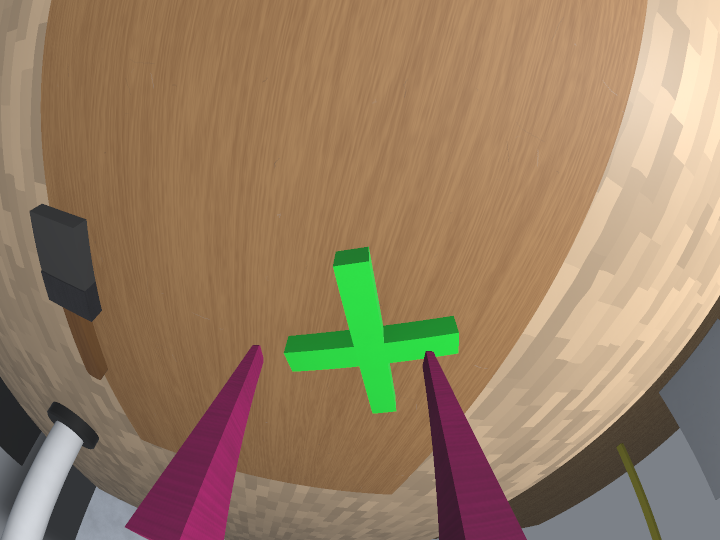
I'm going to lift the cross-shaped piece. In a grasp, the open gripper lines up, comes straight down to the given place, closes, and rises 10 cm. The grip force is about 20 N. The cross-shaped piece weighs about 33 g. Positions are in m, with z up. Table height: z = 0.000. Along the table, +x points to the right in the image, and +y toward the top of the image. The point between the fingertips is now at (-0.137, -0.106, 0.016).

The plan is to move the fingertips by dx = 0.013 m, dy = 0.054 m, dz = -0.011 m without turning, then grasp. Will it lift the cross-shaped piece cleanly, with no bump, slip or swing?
Yes.
